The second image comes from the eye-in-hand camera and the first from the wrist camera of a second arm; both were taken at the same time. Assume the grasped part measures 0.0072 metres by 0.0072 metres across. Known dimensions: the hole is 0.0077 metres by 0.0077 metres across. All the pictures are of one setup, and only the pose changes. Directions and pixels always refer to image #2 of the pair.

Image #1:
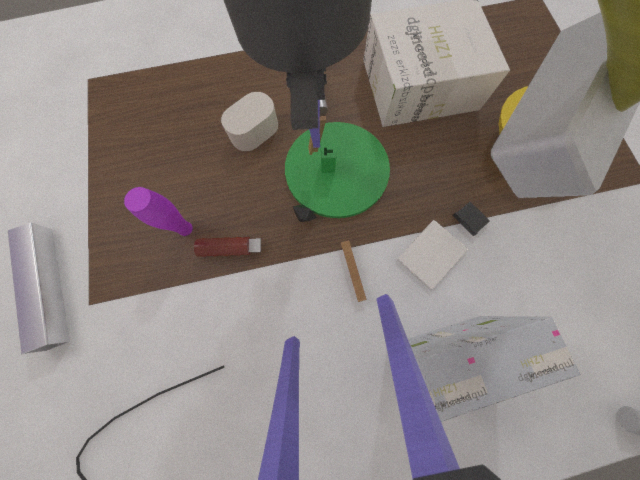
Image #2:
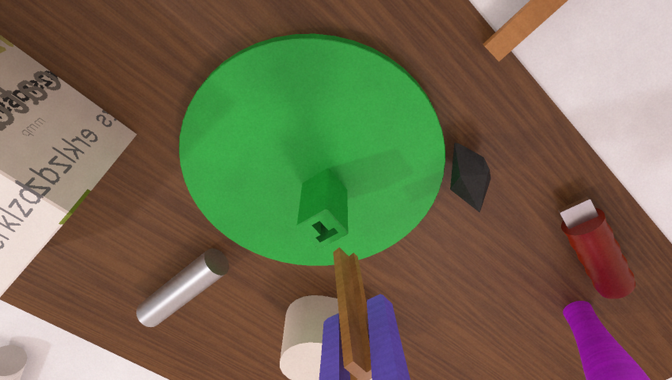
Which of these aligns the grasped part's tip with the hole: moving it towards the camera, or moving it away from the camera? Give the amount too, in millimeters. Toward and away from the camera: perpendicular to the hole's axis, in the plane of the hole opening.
towards, 11 mm

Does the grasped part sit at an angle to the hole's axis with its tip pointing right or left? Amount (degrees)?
left, 3 degrees

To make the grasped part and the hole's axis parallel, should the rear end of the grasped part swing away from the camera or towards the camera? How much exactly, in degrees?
away, 12 degrees

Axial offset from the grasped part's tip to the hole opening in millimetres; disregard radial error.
1 mm

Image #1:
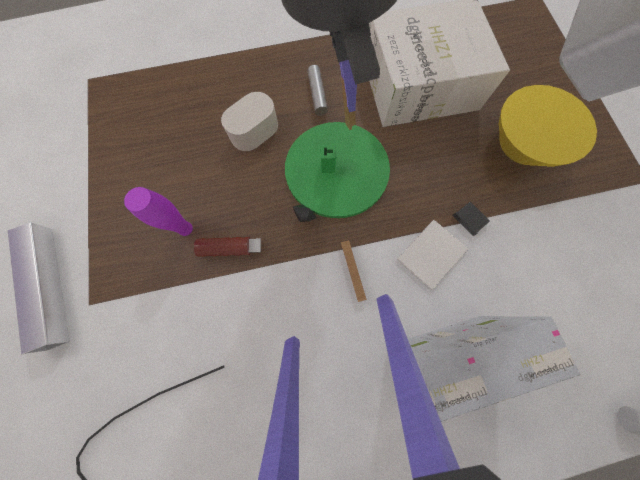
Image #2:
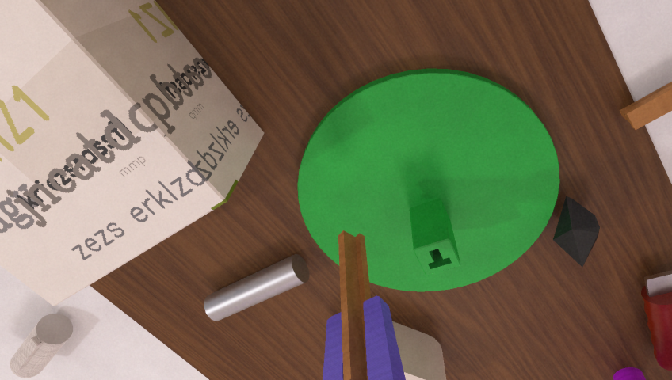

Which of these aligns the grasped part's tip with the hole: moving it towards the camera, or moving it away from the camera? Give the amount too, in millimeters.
away, 11 mm

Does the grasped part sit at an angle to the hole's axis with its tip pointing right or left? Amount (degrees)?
left, 5 degrees

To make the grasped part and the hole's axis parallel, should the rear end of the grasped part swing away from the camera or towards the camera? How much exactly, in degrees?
towards, 6 degrees

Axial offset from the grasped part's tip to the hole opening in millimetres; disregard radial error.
2 mm

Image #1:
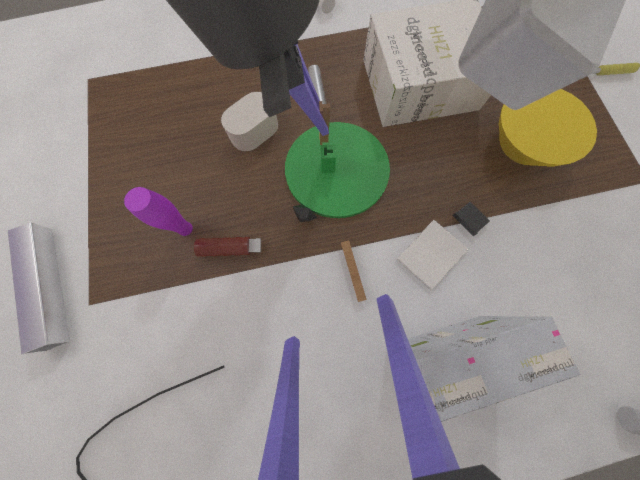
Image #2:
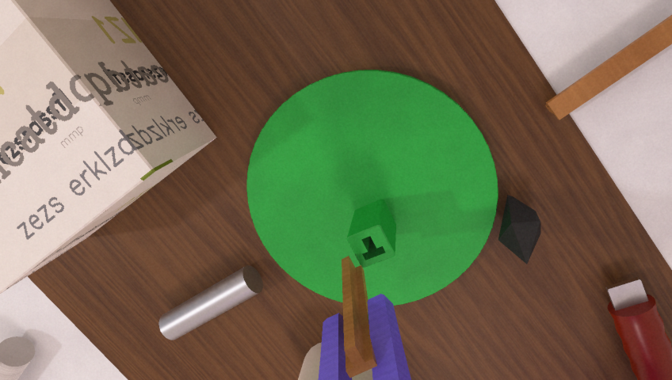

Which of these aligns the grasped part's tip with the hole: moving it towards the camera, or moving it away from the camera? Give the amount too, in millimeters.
towards, 8 mm

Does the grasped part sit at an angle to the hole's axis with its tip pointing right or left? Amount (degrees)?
left, 8 degrees

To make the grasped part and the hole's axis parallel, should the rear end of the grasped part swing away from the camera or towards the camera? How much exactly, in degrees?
away, 6 degrees

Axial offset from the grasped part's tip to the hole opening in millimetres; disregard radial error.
1 mm

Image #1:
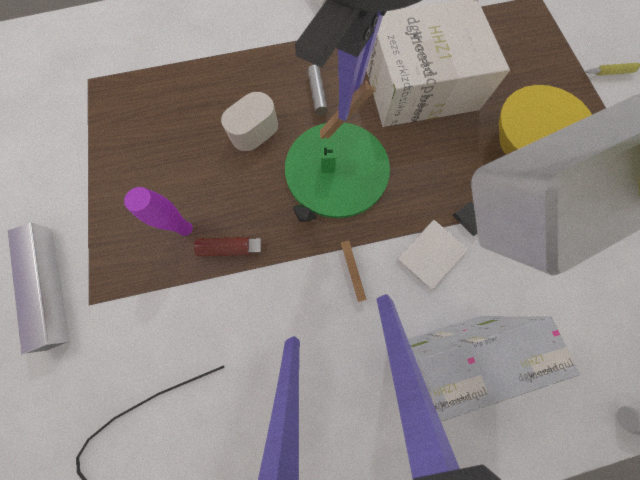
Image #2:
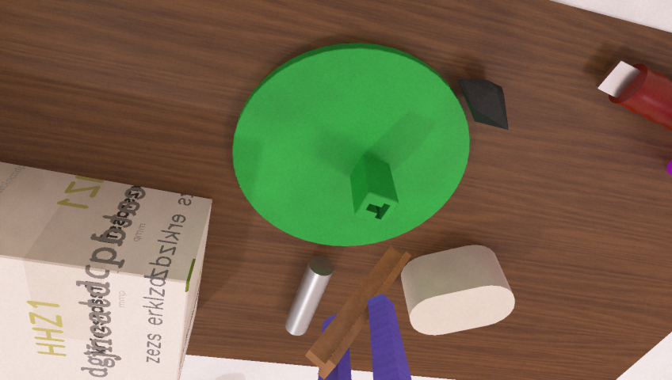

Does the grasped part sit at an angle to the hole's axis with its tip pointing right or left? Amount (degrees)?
right, 28 degrees

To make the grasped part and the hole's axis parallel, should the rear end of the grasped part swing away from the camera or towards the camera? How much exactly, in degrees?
away, 19 degrees

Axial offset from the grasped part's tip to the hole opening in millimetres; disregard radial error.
24 mm
